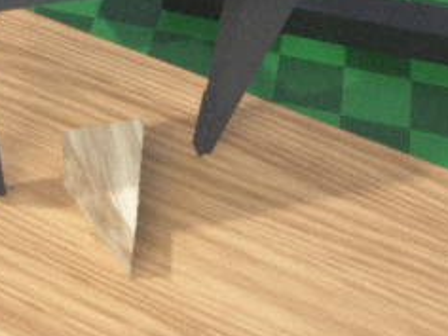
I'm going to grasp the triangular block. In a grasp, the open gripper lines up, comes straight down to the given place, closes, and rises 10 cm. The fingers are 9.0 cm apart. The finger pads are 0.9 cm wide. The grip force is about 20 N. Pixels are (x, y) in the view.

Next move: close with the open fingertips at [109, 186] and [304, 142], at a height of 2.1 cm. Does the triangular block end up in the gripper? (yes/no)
no
